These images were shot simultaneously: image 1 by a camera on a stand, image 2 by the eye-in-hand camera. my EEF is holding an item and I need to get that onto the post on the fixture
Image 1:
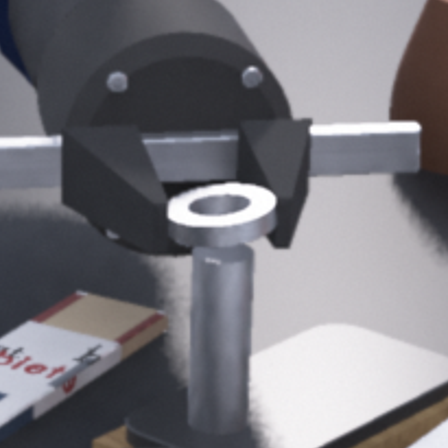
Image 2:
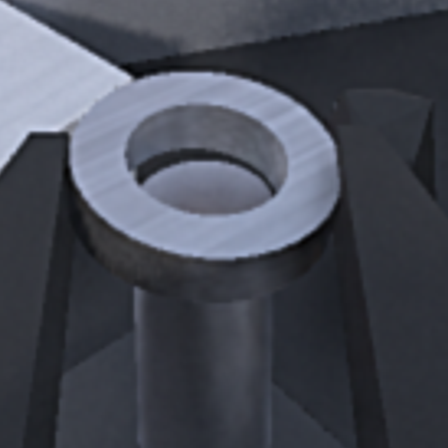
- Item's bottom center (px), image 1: (221, 227)
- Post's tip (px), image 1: (223, 251)
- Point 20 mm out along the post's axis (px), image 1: (226, 171)
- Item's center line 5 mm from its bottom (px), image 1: (219, 207)
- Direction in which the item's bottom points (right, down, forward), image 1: [0.10, 0.89, 0.44]
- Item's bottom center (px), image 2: (200, 202)
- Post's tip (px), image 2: (203, 209)
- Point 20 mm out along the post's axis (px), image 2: (201, 46)
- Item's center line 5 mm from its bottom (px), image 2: (206, 162)
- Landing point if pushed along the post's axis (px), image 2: (201, 238)
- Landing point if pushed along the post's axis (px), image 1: (221, 245)
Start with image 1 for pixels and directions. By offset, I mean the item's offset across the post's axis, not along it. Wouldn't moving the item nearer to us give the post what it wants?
Yes
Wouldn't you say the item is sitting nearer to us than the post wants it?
No
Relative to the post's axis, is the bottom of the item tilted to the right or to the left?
Right
